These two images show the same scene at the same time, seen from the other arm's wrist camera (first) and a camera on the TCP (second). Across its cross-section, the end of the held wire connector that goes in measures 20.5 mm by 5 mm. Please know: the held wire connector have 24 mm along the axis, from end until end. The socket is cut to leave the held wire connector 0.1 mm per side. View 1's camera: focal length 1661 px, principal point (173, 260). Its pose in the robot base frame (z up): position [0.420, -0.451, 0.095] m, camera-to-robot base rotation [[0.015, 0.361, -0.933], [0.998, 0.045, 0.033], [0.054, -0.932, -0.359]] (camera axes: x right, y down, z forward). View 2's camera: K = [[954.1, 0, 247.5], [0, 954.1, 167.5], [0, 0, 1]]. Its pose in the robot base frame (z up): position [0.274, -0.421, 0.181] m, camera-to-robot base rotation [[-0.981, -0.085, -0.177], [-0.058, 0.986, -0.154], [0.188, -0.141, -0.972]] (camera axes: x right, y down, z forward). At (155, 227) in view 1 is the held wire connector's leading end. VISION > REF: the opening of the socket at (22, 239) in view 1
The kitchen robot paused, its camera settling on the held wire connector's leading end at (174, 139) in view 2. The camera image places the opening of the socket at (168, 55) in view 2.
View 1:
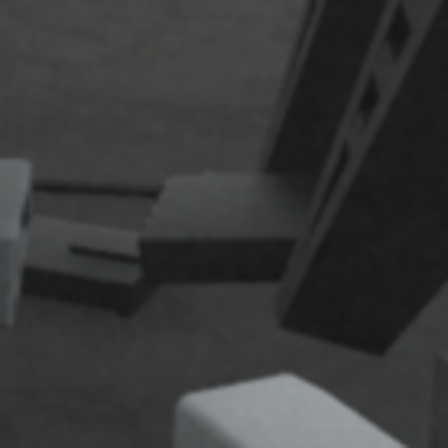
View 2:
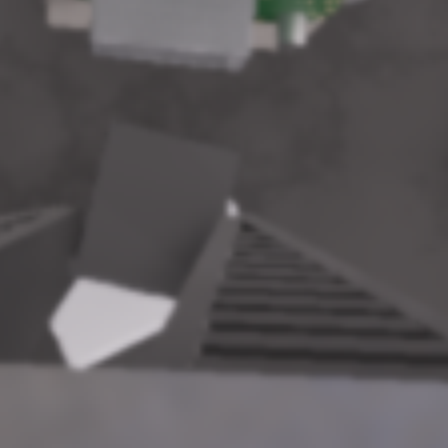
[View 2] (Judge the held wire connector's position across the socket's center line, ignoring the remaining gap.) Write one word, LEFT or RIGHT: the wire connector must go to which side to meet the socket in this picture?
LEFT

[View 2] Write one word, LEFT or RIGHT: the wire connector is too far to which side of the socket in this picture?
RIGHT

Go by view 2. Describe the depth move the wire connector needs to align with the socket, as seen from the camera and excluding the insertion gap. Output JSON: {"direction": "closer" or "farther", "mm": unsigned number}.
{"direction": "farther", "mm": 1}

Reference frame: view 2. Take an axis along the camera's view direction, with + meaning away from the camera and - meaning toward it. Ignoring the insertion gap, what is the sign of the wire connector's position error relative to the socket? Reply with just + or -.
-

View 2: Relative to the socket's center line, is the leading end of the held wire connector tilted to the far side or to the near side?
Far side

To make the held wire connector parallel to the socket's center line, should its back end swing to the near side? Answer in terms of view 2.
No

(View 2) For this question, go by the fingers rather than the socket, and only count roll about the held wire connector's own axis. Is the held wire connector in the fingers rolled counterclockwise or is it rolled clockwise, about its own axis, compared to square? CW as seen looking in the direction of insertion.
Clockwise
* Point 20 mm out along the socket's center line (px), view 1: (218, 248)
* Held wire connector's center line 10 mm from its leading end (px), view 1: (252, 225)
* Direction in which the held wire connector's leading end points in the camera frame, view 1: [-0.99, 0.01, 0.16]
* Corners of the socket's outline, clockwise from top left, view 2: (102, 43), (236, 58), (230, 66), (101, 52)
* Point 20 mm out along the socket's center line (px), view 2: (159, 181)
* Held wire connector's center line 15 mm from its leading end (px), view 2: (153, 232)
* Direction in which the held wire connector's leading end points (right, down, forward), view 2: [0.19, -0.93, 0.30]
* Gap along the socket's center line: 13 mm
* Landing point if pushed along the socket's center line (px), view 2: (180, 54)
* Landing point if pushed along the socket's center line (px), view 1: (24, 221)
